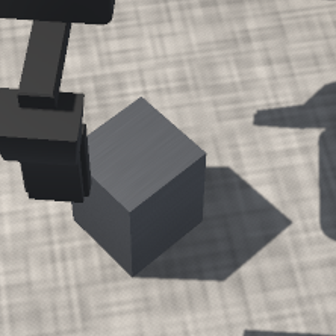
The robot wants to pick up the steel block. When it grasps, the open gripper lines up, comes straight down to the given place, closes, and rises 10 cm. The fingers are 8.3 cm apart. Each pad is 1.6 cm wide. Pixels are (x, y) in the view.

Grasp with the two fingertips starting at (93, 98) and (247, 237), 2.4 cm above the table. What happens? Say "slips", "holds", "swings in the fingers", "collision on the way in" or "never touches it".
holds
